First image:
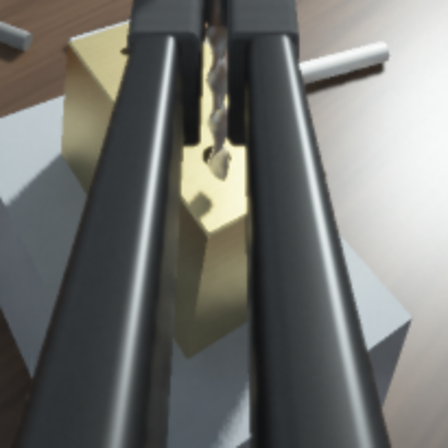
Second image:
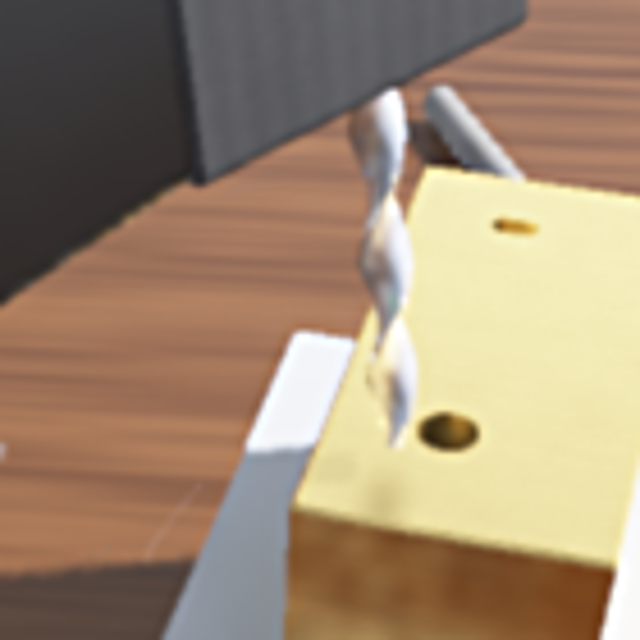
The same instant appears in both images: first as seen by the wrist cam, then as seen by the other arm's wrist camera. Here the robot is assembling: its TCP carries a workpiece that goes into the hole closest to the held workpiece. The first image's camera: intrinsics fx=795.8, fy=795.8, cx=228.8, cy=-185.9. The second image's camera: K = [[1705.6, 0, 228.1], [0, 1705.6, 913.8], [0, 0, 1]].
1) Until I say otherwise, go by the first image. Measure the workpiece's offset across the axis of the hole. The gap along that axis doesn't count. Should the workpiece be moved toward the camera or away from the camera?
away from the camera

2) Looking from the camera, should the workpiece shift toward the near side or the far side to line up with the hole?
Far side

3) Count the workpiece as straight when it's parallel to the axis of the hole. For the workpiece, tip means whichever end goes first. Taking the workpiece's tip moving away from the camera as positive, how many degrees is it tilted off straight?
4.4°

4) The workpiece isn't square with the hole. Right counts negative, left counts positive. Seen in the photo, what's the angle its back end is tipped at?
7.0°

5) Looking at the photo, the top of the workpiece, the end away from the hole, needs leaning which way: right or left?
right

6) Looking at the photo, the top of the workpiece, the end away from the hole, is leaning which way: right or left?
left
